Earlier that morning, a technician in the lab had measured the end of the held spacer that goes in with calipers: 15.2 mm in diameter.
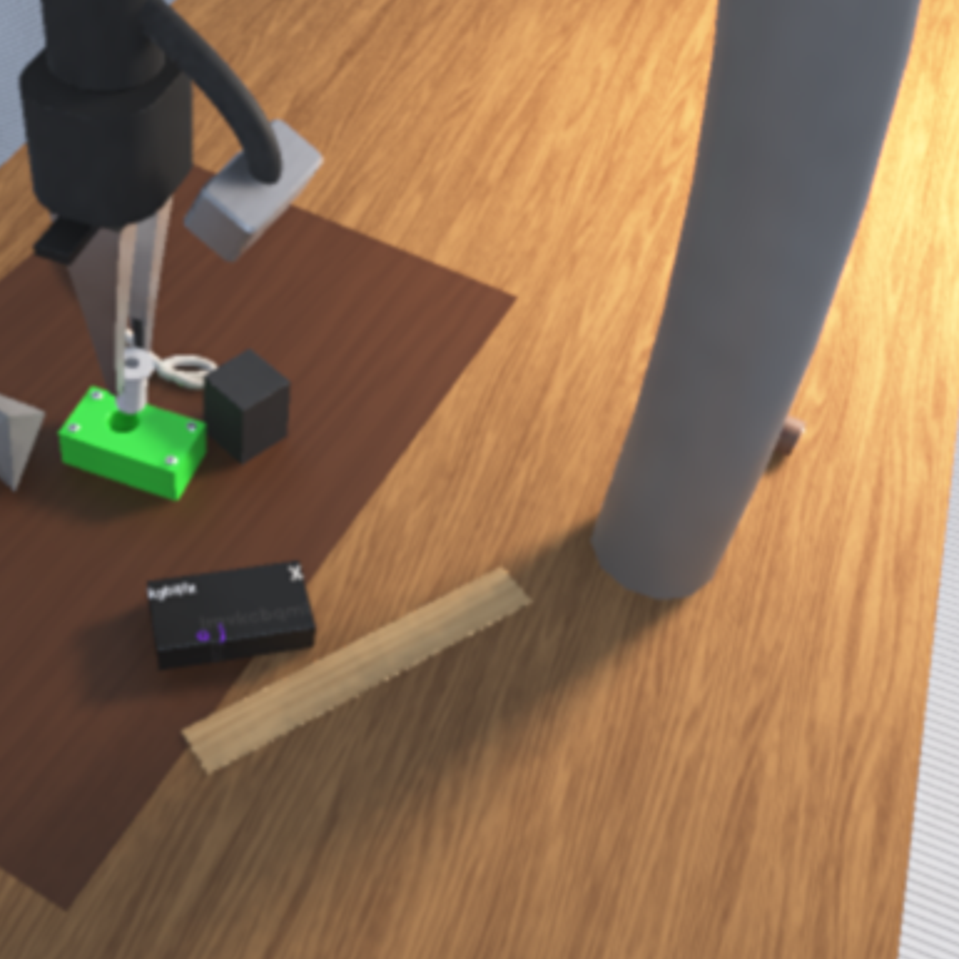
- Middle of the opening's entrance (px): (123, 420)
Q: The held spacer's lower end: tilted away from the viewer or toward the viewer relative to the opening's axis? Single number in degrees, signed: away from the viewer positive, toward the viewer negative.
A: 4
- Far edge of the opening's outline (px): (122, 408)
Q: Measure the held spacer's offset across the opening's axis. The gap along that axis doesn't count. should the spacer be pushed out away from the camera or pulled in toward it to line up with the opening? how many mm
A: pushed out away from the camera, 13.2 mm
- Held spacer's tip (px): (130, 401)
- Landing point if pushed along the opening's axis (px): (132, 438)
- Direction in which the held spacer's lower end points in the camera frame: [-0.13, 0.61, 0.78]
